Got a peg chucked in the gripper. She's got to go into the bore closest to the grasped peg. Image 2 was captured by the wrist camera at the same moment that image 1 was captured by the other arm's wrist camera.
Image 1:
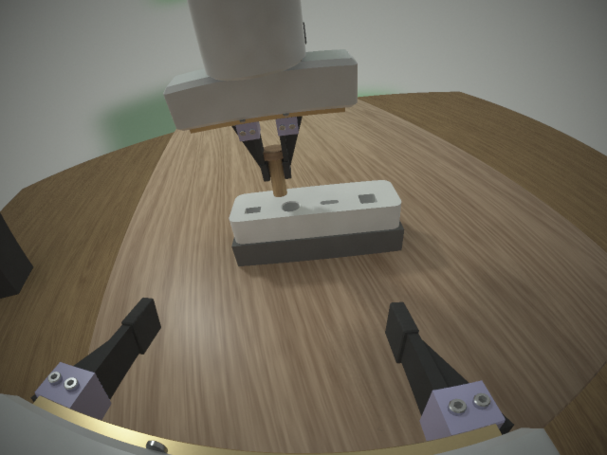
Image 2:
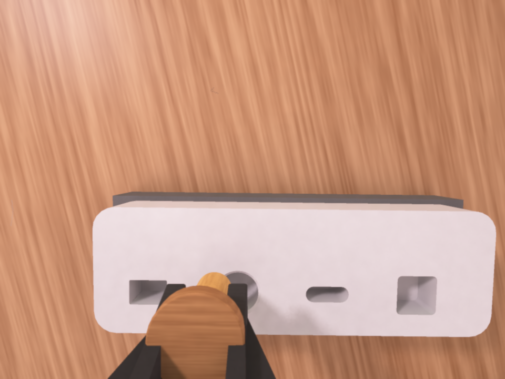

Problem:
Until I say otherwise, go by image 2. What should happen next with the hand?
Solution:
Swing the peg's rear end 4 degrees away from the camera, pivoting on its tip. Move the peg 0.0096 m right and 0.0040 m away from the camera. Then push it straight in.
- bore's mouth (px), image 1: (290, 206)
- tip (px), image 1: (280, 194)
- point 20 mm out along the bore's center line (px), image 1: (287, 188)
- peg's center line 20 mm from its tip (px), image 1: (277, 175)
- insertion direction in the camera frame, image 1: [0.10, 0.80, 0.59]
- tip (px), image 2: (214, 289)
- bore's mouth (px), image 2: (237, 293)
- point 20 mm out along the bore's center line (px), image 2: (235, 313)
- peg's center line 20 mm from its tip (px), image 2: (207, 307)
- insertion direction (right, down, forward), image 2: [0.00, -0.06, 1.00]
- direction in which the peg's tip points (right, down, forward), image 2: [0.00, 0.00, 1.00]
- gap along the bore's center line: 0.0115 m
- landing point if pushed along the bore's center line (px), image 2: (217, 280)
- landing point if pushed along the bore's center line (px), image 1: (282, 203)
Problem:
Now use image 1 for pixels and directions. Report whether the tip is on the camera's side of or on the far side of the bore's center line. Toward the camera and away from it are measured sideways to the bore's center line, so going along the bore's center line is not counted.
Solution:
far side
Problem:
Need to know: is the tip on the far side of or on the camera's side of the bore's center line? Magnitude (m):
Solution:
0.0066 m to the far side
